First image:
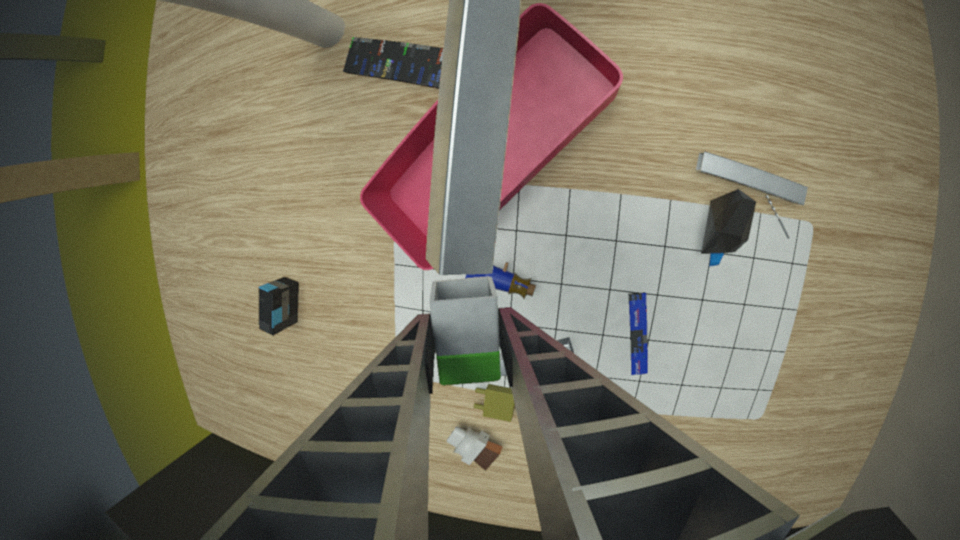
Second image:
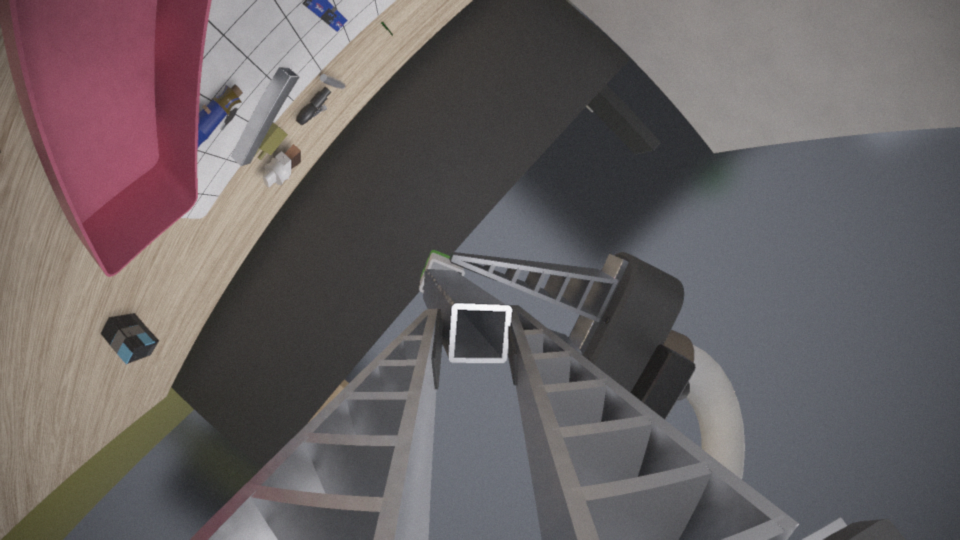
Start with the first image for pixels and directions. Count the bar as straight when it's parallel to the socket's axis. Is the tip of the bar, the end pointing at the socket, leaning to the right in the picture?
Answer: No
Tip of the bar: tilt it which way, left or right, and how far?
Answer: 9° to the right
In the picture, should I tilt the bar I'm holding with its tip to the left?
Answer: No
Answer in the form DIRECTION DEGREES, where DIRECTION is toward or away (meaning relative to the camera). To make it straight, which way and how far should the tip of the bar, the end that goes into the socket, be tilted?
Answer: toward 2
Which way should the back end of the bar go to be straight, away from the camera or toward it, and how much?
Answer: Away from the camera, 2 degrees.
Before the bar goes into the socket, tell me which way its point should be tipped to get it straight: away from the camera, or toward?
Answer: Toward
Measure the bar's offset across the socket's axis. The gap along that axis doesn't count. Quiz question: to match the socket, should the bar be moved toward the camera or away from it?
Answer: Toward it
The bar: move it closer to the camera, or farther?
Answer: Closer
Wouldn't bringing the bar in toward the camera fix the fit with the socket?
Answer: Yes
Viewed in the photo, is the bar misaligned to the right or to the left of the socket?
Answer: Left
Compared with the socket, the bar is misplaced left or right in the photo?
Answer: Left
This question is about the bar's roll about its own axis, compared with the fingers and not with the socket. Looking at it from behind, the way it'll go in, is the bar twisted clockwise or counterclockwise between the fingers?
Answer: clockwise
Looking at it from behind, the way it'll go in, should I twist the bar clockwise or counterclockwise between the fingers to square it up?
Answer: counterclockwise
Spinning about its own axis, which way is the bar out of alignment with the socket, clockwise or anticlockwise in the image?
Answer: It's out anticlockwise.
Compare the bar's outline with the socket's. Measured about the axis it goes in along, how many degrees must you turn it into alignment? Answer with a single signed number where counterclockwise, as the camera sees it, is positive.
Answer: -18 degrees
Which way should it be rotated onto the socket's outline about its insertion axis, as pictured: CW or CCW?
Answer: CW
